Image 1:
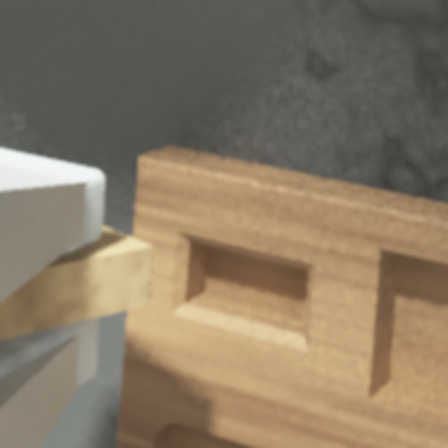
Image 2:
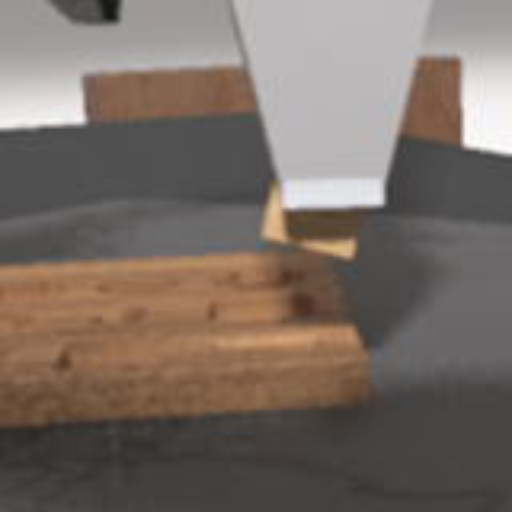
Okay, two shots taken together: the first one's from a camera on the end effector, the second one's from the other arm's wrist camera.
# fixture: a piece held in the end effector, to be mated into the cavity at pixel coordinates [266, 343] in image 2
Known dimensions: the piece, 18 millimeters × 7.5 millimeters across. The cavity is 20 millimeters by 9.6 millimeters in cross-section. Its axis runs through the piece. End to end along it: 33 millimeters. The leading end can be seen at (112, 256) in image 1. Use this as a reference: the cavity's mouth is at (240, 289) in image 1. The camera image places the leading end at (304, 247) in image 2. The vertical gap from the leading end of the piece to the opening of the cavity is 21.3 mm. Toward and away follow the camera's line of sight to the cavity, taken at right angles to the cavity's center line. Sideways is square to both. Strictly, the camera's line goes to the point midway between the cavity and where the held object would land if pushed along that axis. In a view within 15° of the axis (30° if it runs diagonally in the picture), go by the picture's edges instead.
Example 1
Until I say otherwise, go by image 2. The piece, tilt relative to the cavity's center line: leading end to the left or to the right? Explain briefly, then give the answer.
Leading end at (304, 247)
10 mm back along its center line: (317, 199)
If it were straight, that would be at (302, 197)
The difference has a component of 14.8 px to the right
At about 5.05 px/mm, that's 14.8 / 5.05 = 2.9 mm
Its tail end leans asin(2.9 / 10) = 17° that way, so its leading end points to the left
So: Left
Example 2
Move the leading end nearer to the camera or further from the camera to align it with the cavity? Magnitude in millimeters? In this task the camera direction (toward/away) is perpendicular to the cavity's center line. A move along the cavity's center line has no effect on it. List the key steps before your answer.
Image 2: leading end at (304, 247), cavity at (266, 343)
Image 1: leading end at (112, 256), cavity at (240, 289)
Let g be the gap along the axis, d the offset away from image 2's camera, and s the offset to the right in image 2
s ≈ 8.8 mm
In image 2 it looks 18.6 mm out along the axis: 0.97 g + 0.24 d = 18.6
In image 1 it looks -12.1 mm across the axis (down is positive): 0.77 d - 0.64 s = -12.1
Solving: g = 21.3 mm, d = -8.4 mm
So: Further, 8.4 mm
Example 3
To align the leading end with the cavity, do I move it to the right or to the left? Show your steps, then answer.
Leading end at (304, 247), cavity at (266, 343)
Gap along the axis ≈ 21.3 mm
Pushed straight in, it lands at (309, 351)
Its miss has a component of 43.0 px to the right
Scale that way ≈ 4.89 px/mm
Offset = 43.0 / 4.89 = 8.8 mm
So: Left
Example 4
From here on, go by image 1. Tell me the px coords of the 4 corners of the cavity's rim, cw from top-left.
(184, 242), (304, 272), (299, 338), (179, 306)
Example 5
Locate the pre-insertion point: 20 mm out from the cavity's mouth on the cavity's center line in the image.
(167, 332)
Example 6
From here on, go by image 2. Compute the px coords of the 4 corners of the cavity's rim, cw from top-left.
(218, 341), (312, 335), (315, 346), (217, 352)
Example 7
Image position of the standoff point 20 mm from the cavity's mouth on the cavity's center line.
(261, 249)
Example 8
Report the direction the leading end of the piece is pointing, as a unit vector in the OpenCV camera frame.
[-0.25, 0.96, 0.14]
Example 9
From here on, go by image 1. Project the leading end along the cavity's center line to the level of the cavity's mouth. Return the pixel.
(195, 218)
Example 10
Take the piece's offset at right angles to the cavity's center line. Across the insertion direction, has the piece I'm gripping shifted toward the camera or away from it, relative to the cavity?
It has shifted away from the camera.
